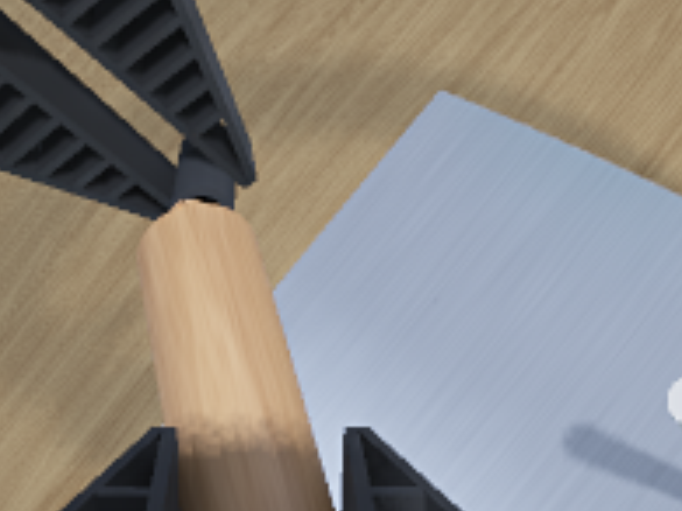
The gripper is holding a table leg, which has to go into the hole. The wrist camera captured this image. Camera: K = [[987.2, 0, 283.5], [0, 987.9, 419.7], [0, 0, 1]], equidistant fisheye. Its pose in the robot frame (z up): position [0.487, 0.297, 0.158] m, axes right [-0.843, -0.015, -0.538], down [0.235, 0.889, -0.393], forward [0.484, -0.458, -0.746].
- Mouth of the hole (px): (202, 214)
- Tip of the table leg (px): (188, 215)
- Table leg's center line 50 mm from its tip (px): (226, 378)
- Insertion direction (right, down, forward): [-0.02, -0.68, 0.73]
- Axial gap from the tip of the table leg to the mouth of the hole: 0.8 mm
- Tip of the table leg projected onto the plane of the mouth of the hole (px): (188, 213)
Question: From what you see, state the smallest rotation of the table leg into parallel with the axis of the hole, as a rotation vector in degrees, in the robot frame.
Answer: [6, 3, -8]
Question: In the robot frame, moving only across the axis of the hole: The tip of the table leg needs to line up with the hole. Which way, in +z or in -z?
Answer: -z
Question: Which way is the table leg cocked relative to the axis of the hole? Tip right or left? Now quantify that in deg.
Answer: Left, 10 deg
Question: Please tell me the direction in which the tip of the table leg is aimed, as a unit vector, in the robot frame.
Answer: [0.35, -0.93, -0.16]
